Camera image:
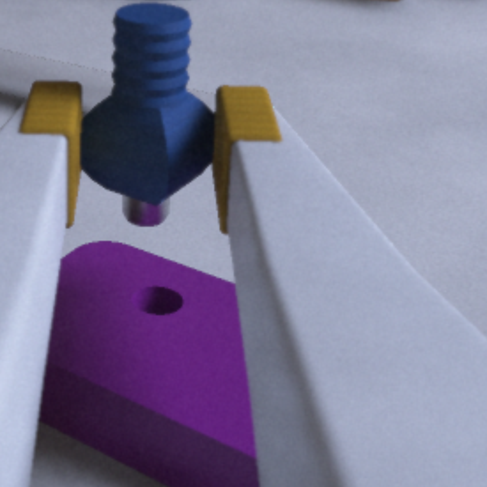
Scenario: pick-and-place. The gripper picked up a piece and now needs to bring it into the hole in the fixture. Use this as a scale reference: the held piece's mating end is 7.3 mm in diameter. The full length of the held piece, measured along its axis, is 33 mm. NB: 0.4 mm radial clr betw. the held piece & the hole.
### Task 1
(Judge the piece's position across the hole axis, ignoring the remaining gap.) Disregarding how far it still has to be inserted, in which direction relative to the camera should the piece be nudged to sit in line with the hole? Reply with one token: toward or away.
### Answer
toward
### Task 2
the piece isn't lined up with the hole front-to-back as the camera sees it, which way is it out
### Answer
back, away from the camera
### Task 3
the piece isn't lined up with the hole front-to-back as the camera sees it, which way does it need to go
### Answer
forward, toward the camera
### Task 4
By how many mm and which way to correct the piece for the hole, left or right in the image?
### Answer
2.3 mm right
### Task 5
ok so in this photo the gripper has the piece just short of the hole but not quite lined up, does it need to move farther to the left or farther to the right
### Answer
farther to the right
